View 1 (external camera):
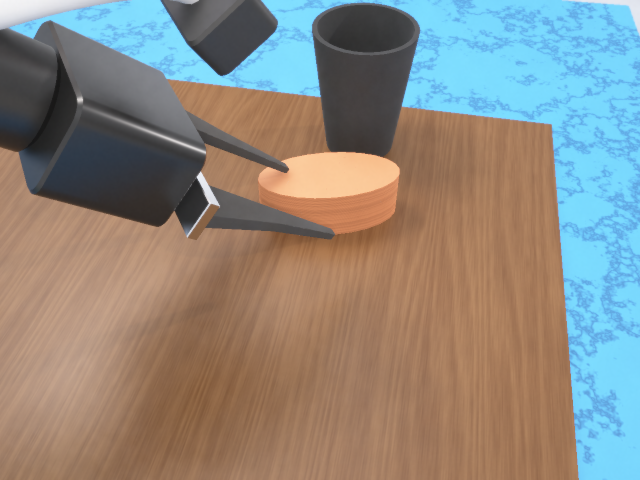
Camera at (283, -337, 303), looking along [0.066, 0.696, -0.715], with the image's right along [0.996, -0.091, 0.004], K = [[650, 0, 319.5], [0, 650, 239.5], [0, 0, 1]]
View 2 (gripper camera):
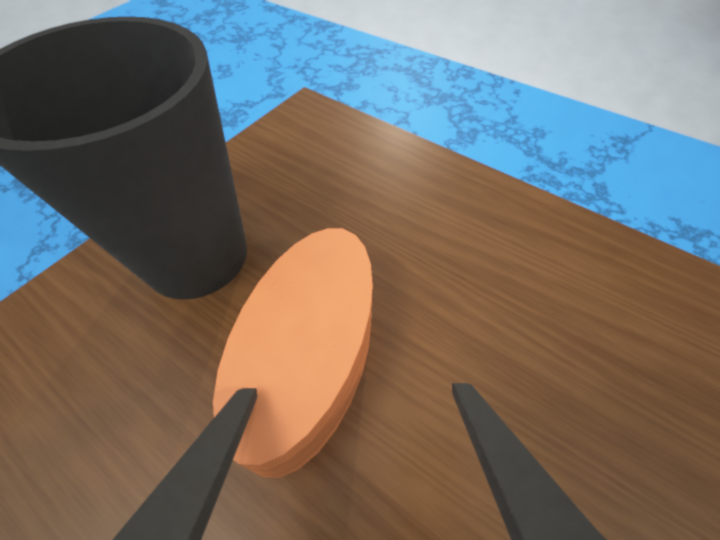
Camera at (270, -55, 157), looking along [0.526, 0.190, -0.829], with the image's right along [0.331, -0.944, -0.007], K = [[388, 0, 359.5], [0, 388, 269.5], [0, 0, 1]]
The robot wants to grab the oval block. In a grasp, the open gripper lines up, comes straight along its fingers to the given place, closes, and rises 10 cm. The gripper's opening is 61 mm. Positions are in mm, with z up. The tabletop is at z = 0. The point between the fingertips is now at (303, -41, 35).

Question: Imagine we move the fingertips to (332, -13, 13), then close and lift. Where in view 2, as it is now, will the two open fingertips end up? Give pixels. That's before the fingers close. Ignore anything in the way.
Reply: (241, 321) and (389, 318)

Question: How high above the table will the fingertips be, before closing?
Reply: 13 mm

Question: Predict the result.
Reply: It's held firmly, and lifts cleanly.

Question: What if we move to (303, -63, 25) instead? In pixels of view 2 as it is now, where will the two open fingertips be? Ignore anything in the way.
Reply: (323, 423) and (512, 419)
